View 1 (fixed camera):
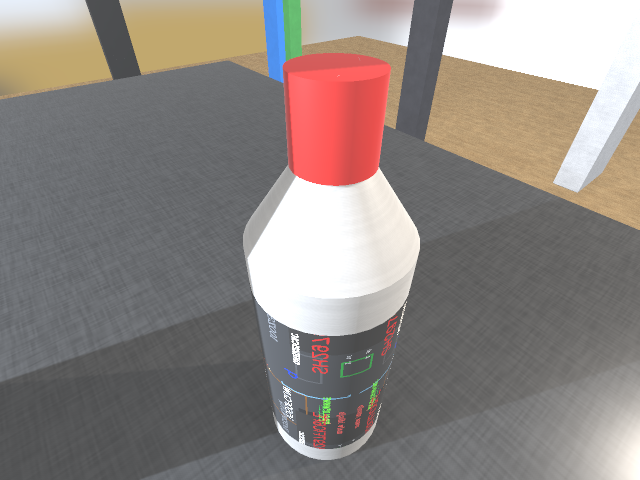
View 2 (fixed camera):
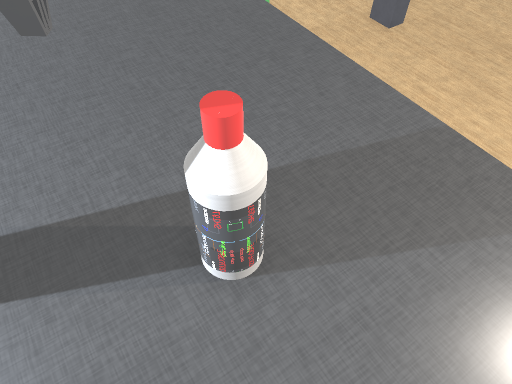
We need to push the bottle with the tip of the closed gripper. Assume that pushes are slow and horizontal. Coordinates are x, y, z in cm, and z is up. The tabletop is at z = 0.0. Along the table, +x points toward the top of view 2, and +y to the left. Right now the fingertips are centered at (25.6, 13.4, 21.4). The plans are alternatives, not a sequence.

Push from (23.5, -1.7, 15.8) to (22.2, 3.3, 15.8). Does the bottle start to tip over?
Yes

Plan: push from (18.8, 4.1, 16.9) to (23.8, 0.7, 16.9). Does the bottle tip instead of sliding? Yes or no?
Yes

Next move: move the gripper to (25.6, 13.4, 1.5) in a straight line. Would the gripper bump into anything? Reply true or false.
false

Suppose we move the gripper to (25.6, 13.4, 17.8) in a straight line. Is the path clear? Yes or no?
Yes

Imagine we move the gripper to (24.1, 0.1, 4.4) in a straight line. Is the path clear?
No
